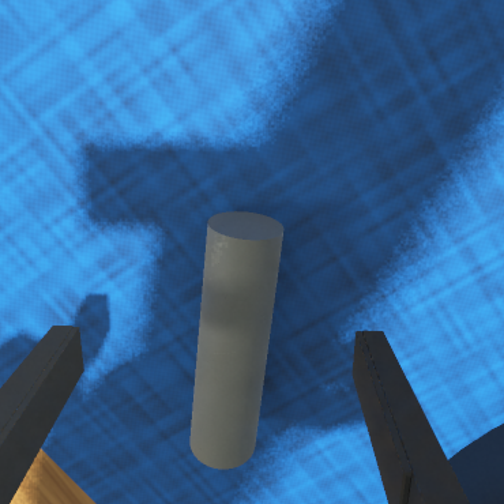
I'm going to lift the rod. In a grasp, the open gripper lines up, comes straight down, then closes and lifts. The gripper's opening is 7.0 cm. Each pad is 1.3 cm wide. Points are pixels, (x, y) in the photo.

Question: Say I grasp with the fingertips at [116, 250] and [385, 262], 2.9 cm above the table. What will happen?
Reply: The fingers miss it, and close on air.
